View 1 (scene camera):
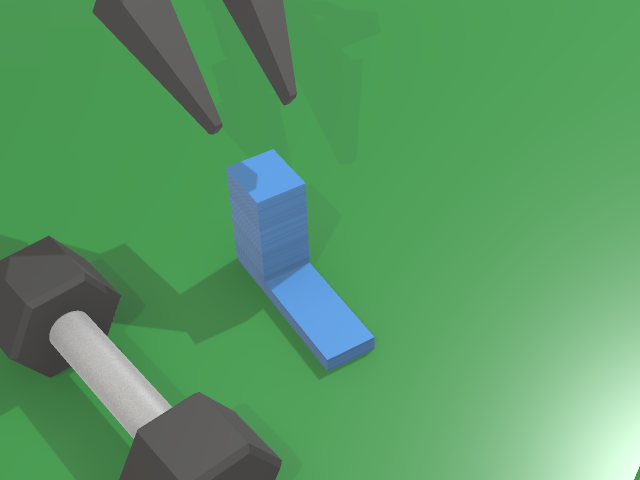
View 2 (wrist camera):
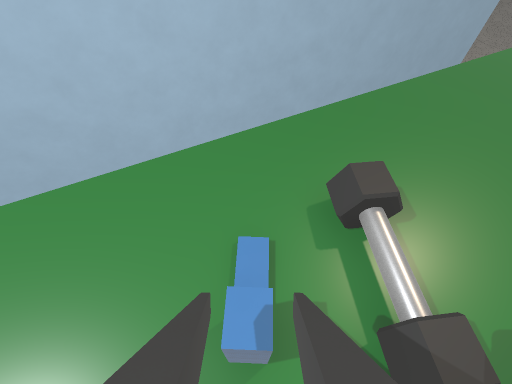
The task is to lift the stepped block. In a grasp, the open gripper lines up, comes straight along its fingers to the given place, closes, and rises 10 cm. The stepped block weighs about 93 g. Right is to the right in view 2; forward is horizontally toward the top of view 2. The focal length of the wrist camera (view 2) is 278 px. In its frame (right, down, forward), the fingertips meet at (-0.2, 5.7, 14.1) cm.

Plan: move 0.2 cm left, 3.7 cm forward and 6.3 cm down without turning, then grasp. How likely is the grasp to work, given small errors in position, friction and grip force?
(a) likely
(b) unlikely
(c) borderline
a
